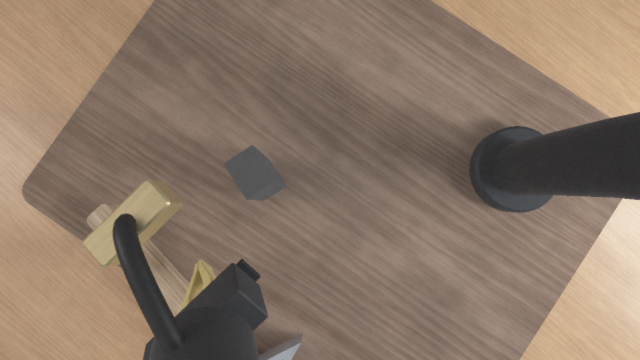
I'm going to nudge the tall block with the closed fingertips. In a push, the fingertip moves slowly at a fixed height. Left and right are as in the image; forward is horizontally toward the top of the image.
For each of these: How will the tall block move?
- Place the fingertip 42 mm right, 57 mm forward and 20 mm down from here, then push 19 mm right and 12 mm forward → It slides, and turns counterclockwise by about 25° (seen from above).
